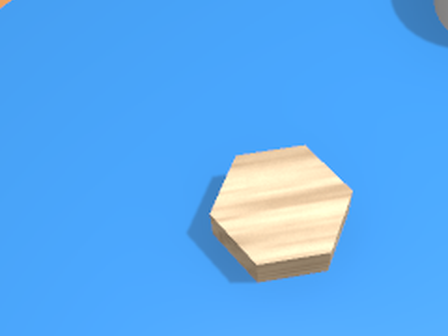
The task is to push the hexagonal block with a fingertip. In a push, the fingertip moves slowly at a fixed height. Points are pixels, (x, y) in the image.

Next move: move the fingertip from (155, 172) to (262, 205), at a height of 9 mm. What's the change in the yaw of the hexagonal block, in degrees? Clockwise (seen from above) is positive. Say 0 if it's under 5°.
0
